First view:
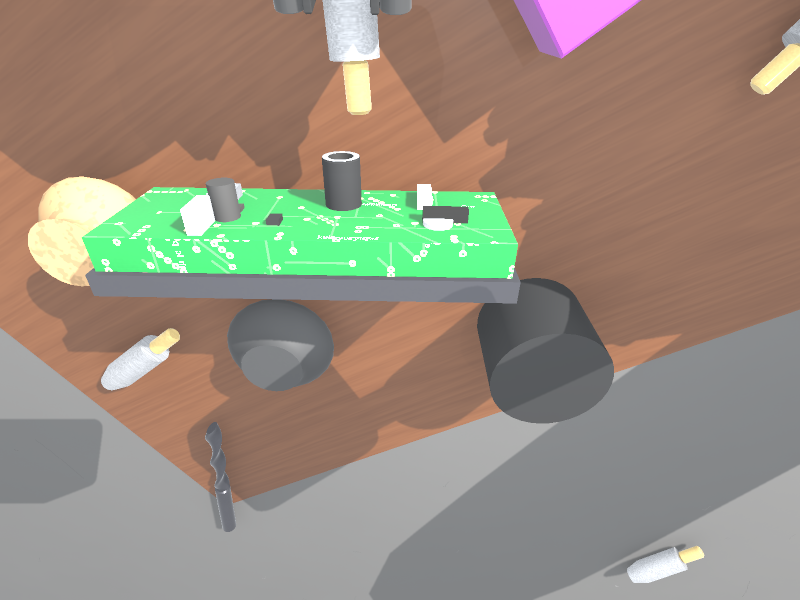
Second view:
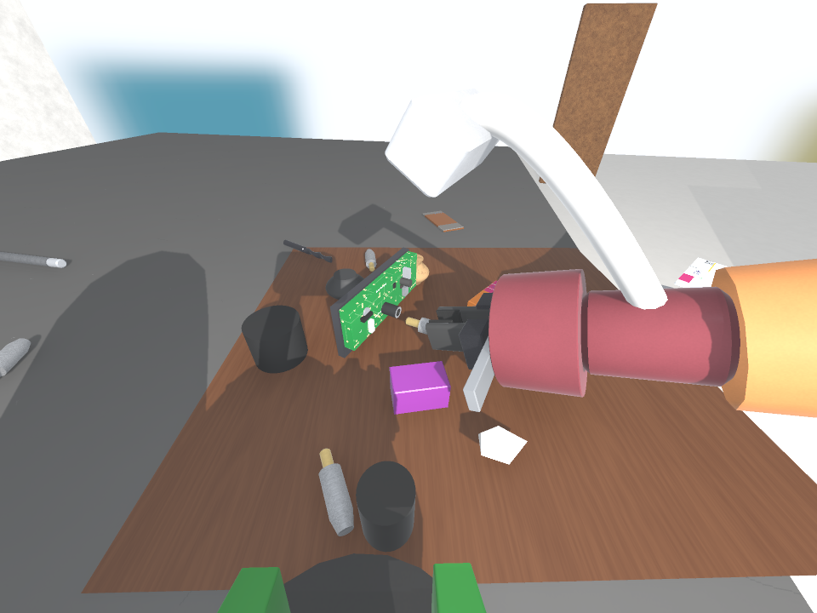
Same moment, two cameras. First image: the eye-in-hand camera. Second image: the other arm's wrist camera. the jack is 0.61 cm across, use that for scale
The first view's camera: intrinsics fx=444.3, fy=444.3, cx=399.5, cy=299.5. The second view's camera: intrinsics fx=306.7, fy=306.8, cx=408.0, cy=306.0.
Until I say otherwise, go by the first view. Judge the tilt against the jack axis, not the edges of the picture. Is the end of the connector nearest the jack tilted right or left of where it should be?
right
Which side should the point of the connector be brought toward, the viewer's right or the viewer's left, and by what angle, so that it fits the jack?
The viewer's left, 3°
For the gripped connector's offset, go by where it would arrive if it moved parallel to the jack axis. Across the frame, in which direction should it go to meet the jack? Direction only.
left
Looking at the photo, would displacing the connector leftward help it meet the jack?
Yes
